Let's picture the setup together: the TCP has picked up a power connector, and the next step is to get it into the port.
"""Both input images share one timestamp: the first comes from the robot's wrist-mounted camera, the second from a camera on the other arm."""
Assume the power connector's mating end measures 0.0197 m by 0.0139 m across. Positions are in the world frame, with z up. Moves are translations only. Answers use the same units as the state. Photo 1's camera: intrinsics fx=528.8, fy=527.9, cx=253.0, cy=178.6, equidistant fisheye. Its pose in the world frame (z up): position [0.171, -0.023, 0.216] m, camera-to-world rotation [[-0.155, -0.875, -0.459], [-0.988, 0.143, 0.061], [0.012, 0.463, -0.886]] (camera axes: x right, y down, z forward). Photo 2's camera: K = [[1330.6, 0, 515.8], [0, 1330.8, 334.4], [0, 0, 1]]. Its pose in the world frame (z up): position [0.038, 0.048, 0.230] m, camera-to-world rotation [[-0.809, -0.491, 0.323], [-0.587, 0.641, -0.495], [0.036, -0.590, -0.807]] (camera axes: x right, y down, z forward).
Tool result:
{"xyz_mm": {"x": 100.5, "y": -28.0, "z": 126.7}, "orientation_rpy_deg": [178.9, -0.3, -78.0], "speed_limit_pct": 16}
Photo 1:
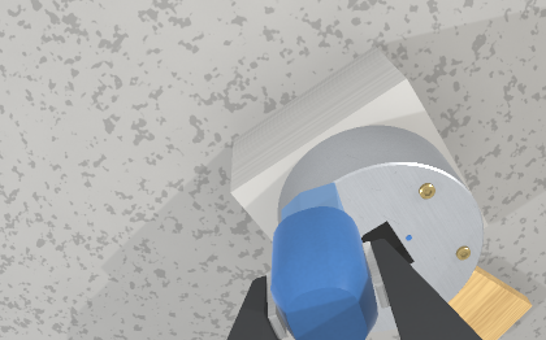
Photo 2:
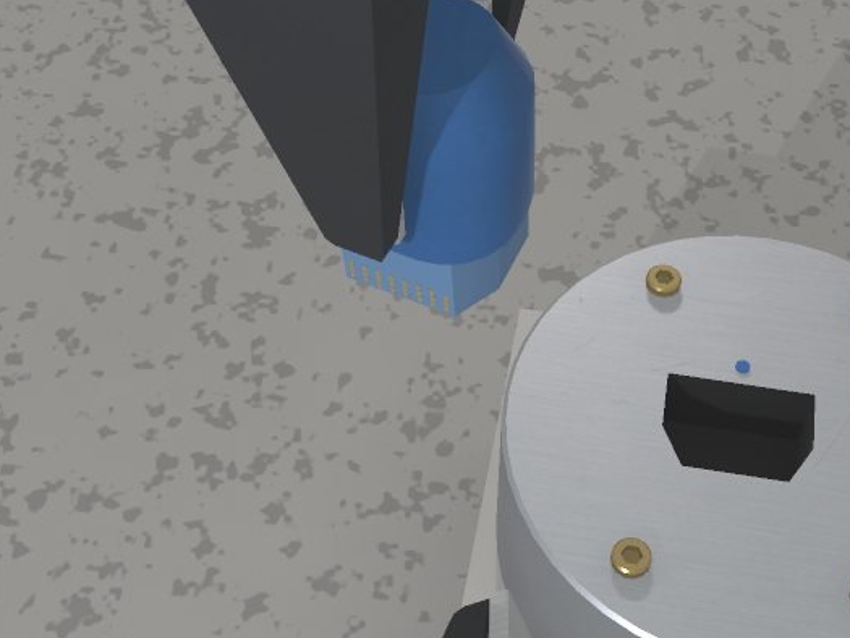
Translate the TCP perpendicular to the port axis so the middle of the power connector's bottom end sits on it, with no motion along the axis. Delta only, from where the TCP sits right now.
{"x": -35.6, "y": -21.8, "z": 0.0}

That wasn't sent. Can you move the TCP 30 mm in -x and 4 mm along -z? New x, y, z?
{"x": 70.5, "y": -28.0, "z": 122.7}

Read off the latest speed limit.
16%
